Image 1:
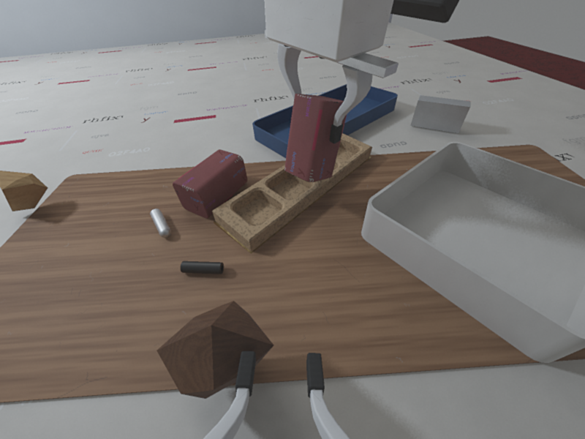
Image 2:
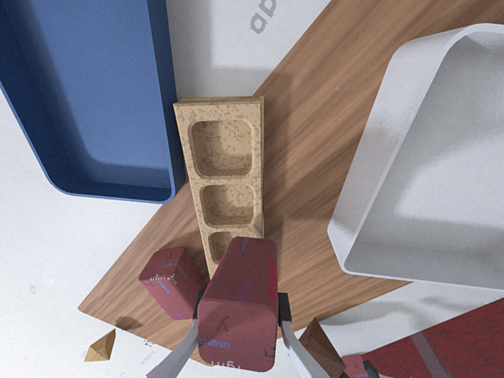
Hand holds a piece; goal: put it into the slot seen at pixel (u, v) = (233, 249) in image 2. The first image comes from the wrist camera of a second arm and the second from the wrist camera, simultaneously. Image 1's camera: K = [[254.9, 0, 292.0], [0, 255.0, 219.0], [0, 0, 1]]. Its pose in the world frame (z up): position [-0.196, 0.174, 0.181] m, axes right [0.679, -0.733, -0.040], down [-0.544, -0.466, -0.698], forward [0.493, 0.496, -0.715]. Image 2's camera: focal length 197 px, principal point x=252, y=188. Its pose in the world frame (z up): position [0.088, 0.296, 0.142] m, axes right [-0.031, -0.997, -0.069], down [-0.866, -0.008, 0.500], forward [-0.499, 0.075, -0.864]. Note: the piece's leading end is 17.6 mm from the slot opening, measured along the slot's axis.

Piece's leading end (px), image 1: x=308, y=173
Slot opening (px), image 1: x=290, y=182
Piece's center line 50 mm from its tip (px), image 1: x=318, y=119
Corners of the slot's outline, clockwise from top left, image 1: x=263, y=183, x=289, y=167, x=315, y=182, x=290, y=201
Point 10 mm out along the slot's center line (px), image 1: x=290, y=175
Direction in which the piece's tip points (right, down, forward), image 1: [-0.15, 0.86, 0.50]
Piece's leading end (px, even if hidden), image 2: x=252, y=259
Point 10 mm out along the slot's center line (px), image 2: x=232, y=258
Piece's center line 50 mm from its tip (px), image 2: x=242, y=308
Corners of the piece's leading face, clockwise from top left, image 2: x=231, y=236, x=276, y=240, x=273, y=281, x=230, y=276
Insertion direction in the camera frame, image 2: [0.00, -0.50, 0.87]
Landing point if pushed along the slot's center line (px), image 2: x=252, y=242
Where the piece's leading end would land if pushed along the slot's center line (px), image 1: x=307, y=187

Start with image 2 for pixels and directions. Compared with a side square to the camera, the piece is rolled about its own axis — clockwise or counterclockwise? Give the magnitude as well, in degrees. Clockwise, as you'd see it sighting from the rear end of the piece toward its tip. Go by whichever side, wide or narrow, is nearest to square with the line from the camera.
Counterclockwise, 8 degrees

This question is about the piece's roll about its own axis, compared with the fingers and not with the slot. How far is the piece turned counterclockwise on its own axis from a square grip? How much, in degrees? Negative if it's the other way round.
0

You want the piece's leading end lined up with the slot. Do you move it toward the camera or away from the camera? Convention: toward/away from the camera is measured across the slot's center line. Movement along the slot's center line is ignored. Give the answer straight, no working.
Away

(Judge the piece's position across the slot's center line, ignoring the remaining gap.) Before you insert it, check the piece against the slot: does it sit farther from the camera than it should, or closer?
Closer

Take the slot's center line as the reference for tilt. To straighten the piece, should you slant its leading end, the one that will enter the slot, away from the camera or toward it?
toward

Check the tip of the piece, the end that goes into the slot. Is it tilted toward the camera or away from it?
Away from it

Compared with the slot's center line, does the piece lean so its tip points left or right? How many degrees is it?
Right, 8 degrees

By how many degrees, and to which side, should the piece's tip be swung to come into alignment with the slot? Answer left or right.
8 degrees, left

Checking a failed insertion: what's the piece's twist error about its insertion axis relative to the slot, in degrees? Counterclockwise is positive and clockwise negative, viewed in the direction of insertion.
-3°

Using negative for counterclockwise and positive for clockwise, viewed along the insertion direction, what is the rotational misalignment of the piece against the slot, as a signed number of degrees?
+3°

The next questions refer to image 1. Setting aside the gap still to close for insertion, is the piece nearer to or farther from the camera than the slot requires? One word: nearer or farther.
nearer

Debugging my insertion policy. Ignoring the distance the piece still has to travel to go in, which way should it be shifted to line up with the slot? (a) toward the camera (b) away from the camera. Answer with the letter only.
b

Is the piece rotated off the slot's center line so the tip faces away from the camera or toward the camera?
Toward

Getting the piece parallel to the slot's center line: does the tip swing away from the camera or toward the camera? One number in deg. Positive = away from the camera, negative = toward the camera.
19

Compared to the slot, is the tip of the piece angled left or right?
Left.
